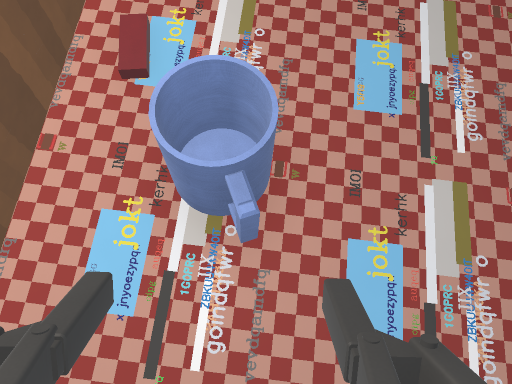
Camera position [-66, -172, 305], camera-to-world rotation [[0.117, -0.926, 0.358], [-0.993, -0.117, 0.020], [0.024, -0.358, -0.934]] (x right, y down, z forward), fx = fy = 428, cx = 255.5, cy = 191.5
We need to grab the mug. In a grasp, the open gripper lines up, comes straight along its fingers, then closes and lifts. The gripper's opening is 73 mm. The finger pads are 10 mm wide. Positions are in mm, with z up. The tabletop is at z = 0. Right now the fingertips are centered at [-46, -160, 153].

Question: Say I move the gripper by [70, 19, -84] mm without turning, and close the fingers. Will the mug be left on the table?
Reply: No.

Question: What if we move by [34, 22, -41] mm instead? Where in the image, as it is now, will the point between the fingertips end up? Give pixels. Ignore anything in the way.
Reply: [188, 225]

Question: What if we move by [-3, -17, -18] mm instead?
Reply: [264, 311]

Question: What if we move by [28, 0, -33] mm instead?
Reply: [232, 238]

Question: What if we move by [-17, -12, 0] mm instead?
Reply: [247, 347]

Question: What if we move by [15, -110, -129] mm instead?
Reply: [404, 317]

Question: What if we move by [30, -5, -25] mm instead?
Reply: [243, 231]

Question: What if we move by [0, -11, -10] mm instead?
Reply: [248, 298]

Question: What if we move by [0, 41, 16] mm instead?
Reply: [87, 268]
